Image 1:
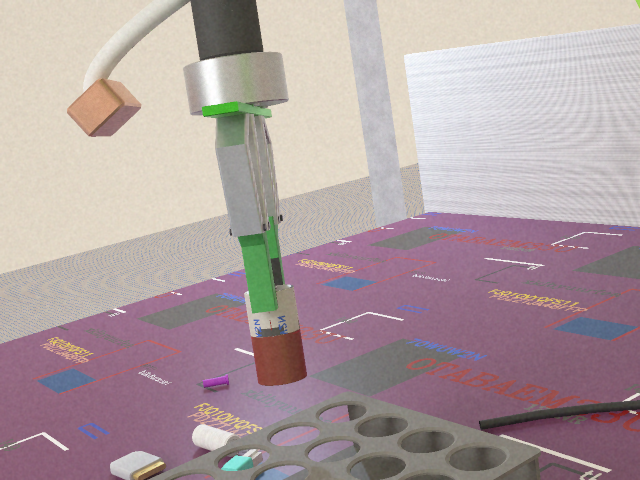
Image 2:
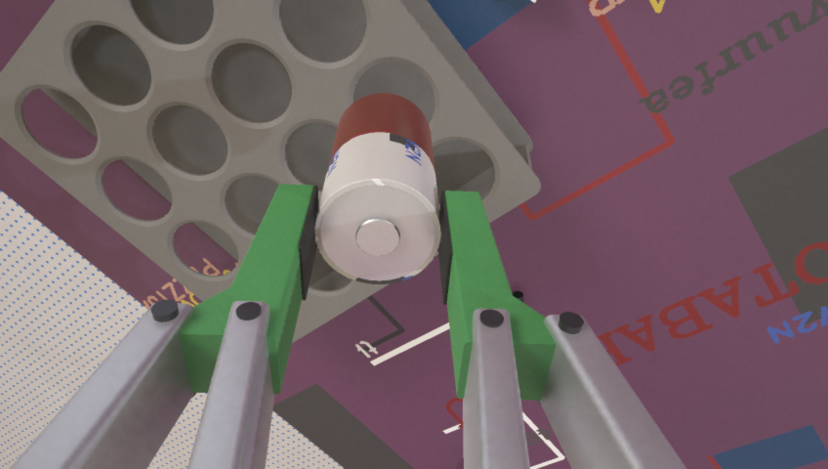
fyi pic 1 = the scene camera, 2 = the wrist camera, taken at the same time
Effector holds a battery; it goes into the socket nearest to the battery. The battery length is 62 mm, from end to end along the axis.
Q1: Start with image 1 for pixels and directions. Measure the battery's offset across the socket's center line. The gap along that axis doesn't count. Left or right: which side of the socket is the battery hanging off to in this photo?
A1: left
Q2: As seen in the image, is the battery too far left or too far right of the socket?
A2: Too far left
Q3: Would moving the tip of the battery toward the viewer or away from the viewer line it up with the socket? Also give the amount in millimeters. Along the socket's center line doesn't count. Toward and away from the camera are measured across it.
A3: toward, 1.6 mm
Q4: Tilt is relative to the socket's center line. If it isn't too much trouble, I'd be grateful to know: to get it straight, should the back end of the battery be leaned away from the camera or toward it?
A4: Toward
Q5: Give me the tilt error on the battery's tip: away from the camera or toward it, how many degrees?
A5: Toward the camera, 6°
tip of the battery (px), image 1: (282, 379)
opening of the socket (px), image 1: (294, 433)
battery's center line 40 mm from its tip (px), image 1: (273, 320)
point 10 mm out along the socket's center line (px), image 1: (292, 419)
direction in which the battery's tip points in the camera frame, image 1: [0.15, 0.99, 0.09]
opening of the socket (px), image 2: (393, 103)
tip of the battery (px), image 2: (384, 138)
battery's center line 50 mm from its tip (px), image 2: (379, 213)
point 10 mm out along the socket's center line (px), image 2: (390, 112)
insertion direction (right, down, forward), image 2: [0.09, -0.55, 0.83]
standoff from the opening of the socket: 38.6 mm
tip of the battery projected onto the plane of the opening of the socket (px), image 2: (397, 99)
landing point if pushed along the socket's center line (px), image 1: (292, 433)
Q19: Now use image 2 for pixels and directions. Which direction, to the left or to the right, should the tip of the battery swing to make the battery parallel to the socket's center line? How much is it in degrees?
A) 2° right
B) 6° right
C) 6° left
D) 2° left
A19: B
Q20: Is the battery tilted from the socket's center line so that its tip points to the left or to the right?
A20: left
